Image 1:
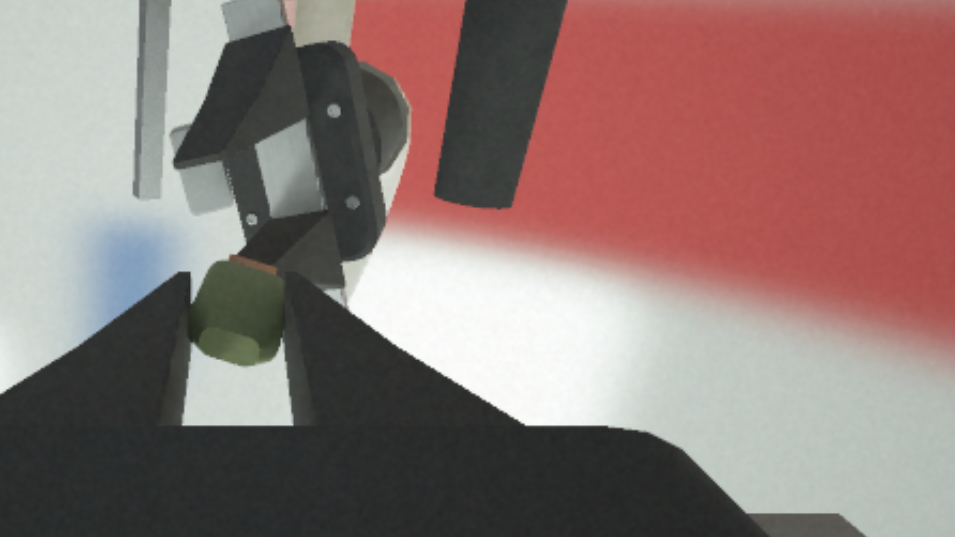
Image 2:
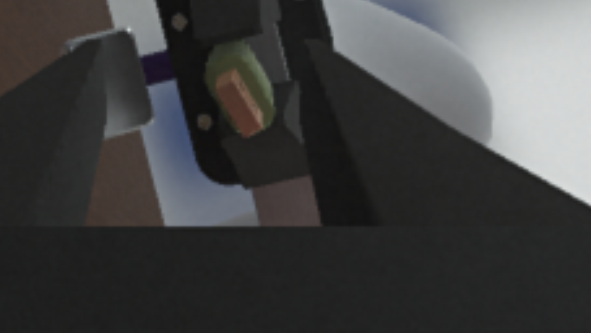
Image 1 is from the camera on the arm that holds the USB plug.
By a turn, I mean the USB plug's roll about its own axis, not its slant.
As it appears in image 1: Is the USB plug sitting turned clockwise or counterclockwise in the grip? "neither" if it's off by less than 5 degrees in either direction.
clockwise
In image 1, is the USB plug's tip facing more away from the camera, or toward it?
away
